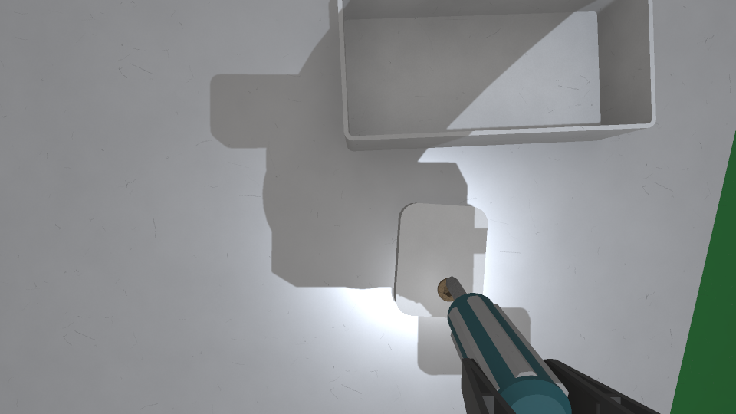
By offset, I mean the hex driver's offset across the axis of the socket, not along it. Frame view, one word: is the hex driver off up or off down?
up
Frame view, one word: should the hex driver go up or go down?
down
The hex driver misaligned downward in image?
No
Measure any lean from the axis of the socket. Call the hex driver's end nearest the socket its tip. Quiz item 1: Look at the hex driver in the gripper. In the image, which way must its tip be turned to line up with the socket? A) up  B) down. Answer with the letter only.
B
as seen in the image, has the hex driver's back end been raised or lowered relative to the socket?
it's been lowered.
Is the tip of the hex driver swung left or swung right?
It's swung right.
